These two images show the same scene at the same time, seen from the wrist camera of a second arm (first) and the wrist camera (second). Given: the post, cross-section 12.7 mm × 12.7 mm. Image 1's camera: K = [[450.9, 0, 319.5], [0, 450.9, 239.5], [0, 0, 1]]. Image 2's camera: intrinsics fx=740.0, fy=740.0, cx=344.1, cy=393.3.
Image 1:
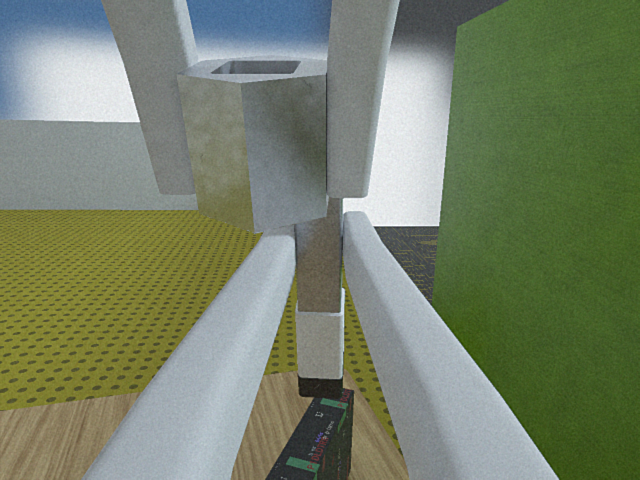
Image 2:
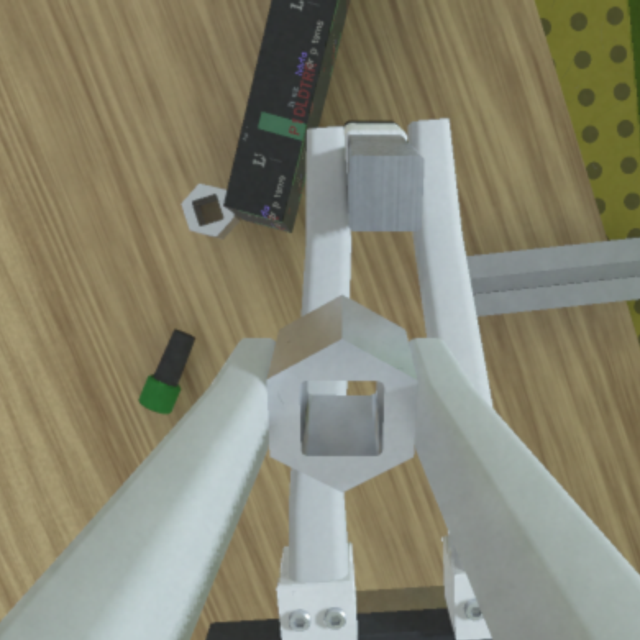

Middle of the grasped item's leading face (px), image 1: (268, 200)
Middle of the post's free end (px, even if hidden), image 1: (318, 151)
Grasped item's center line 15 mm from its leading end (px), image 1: (262, 123)
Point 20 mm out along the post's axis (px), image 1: (317, 67)
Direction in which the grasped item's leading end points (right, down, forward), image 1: [0.01, 0.86, 0.50]
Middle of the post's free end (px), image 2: (386, 194)
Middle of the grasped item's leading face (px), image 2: (342, 363)
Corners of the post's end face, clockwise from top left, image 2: (349, 155), (424, 155), (421, 231), (348, 231)
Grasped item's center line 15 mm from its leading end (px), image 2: (342, 395)
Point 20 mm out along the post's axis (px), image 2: (393, 214)
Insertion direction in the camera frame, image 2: [0.00, -0.40, 0.92]
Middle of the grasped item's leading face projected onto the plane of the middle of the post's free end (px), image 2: (342, 361)
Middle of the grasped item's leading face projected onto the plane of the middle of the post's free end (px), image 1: (268, 203)

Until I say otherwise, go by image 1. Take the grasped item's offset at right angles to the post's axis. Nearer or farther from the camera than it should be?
nearer

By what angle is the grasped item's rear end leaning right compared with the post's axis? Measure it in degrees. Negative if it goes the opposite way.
0

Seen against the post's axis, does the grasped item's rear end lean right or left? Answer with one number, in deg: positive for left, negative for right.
0

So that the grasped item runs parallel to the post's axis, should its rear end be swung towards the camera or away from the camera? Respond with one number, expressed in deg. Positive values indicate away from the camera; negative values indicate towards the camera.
0
